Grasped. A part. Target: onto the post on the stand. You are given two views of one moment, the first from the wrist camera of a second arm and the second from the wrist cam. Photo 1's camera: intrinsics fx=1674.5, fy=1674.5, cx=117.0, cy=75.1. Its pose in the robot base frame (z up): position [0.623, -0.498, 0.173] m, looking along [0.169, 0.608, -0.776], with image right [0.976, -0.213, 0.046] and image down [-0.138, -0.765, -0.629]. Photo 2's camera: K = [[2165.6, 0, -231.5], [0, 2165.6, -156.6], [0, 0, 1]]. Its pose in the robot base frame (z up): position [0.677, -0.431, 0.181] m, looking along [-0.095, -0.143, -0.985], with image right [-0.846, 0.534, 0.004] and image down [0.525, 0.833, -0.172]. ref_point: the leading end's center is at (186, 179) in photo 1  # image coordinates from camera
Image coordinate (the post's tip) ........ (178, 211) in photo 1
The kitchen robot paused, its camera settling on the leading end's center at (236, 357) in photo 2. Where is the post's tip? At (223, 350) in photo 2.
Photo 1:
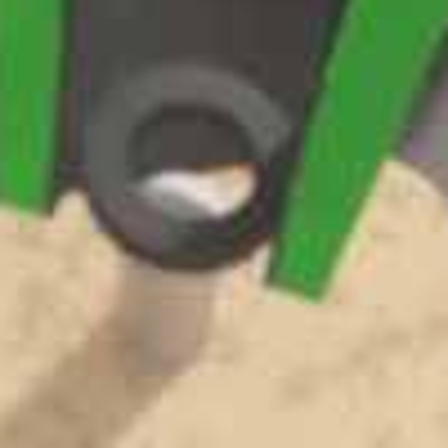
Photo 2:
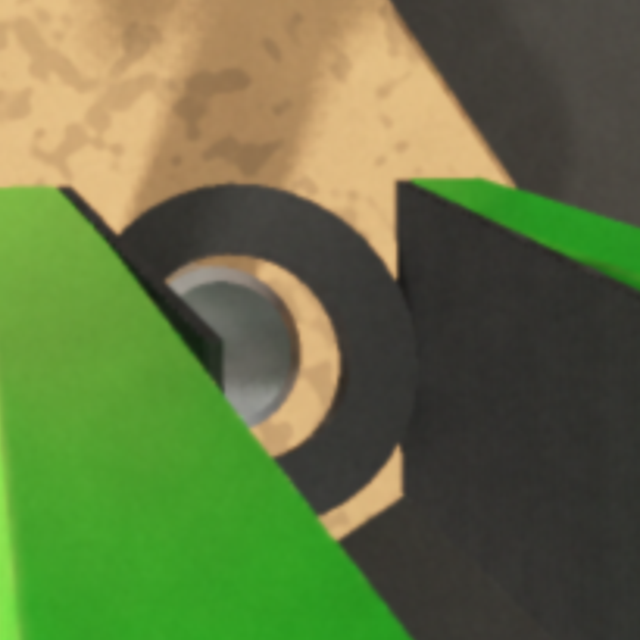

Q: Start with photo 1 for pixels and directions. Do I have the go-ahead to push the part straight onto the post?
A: Not yet. Tilt the part's tail end 3 degrees left and 8 degrees to the far side, pivoting on its leading end. Then slide it straight on.
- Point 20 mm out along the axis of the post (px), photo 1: (194, 87)
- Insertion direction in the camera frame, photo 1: [-0.05, 0.63, 0.78]
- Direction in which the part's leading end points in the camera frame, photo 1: [-0.08, 0.51, 0.86]
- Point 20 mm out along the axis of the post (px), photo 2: (297, 371)
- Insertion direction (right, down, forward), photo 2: [0.00, 0.17, 0.99]
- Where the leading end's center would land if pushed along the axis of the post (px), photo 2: (217, 351)
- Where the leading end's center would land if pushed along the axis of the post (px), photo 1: (182, 212)
